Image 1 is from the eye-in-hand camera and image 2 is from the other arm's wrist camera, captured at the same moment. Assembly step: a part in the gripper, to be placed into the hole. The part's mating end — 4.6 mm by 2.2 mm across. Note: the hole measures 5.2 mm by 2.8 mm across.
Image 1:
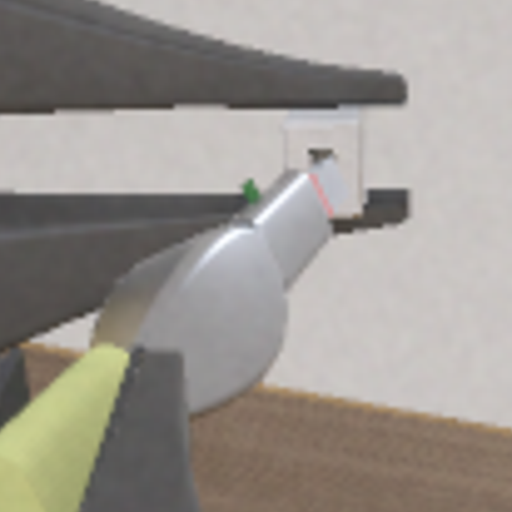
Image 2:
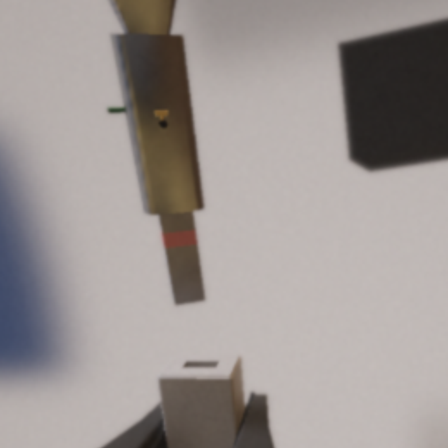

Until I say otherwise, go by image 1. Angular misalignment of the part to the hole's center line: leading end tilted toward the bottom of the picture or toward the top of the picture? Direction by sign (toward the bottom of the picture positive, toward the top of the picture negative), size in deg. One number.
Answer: -1

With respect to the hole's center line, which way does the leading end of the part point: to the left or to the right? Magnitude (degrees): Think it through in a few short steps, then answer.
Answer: Leading end at (332, 178)
50 mm back along its center line: (199, 321)
If it were straight, that would be at (301, 316)
The difference has a component of 102.9 px to the left
At about 13.25 px/mm, that's 102.9 / 13.25 = 7.8 mm
Its back end leans asin(7.8 / 50) = 9° that way, so its leading end points to the right
Final answer: Right, 9°

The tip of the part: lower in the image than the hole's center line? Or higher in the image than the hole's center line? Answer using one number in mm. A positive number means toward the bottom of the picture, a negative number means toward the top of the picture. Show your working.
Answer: Leading end at (332, 178), hole at (322, 171)
Gap along the axis ≈ 9.6 mm
Pushed straight in, it lands at (336, 161)
Its miss has a component of 10.0 px toward the top of the picture
Scale that way ≈ 8.68 px/mm
Offset = 10.0 / 8.68 = 1.2 mm
Final answer: -1.2

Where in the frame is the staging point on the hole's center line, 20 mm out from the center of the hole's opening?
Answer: (312, 211)

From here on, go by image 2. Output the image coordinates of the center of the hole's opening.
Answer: (200, 364)

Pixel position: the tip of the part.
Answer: (189, 300)

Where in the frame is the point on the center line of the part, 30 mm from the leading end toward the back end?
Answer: (152, 67)

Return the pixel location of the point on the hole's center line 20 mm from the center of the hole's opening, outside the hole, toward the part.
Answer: (185, 231)

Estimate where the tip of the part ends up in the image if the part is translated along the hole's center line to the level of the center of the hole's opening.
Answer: (196, 360)
